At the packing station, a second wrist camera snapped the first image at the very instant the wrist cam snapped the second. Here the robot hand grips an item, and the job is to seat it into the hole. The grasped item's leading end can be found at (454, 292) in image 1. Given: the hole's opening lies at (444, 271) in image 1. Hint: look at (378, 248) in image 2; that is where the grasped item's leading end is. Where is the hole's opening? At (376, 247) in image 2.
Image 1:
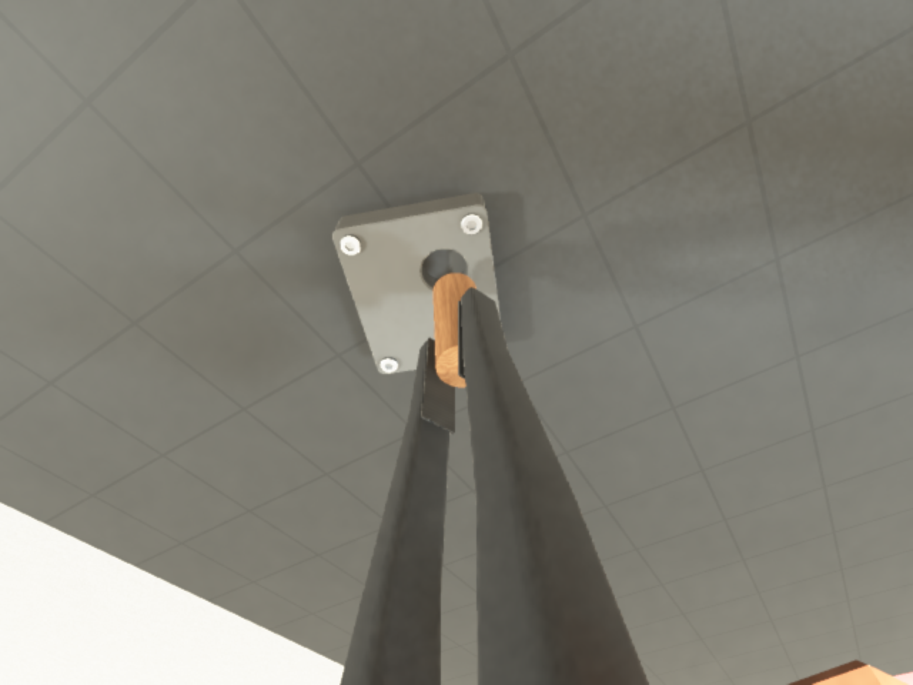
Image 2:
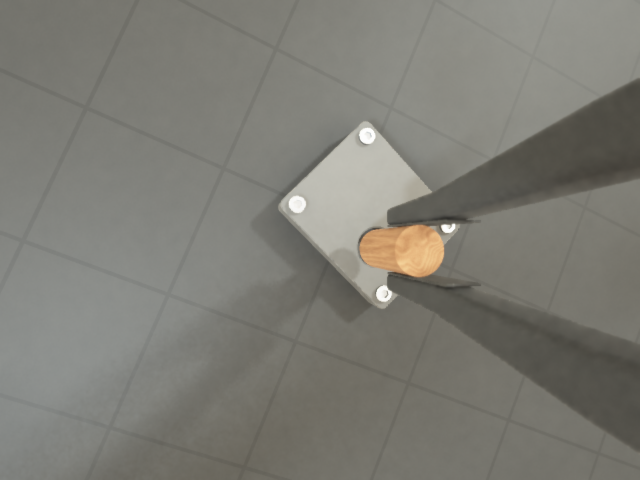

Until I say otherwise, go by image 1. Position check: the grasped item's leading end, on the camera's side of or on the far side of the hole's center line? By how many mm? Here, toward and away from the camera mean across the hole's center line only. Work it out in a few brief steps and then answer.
Image 1: leading end at (454, 292), hole at (444, 271)
Image 2: leading end at (378, 248), hole at (376, 247)
Let g be the gap along the axis, d the offset away from image 1's camera, and s the offset to the right in image 1
s ≈ 3.0 mm
In image 1 it looks 6.9 mm out along the axis: 0.44 g + 0.9 d - 0.02 s = 6.9
In image 2 it looks 0.5 mm out along the axis: 0.34 g - 0.62 d - 0.71 s = 0.5
Solving: g = 11.5 mm, d = 2.1 mm
Answer: 2.1 mm to the far side
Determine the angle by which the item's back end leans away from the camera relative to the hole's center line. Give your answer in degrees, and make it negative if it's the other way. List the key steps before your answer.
If it were straight, the item would be seen about 29° from end-on
It's seen about 31° from end-on
Its back end leans 31 - 29 = 2° away from the camera, so its leading end points towards the camera
Answer: 2
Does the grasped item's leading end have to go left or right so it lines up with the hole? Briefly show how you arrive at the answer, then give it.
Leading end at (454, 292), hole at (444, 271)
Gap along the axis ≈ 11.7 mm
Pushed straight in, it lands at (453, 276)
Its miss has a component of 8.6 px right
Scale that way ≈ 2.88 px/mm
Offset = 8.6 / 2.88 = 3.0 mm
Answer: Left
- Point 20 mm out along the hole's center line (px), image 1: (445, 300)
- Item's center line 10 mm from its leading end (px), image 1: (456, 309)
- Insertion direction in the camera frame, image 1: [-0.04, -0.58, 0.82]
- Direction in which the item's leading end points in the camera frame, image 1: [-0.06, -0.60, 0.80]
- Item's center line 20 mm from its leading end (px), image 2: (396, 249)
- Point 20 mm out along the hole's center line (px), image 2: (395, 248)
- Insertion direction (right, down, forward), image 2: [-0.19, 0.00, 0.98]
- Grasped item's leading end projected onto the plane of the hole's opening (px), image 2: (368, 247)
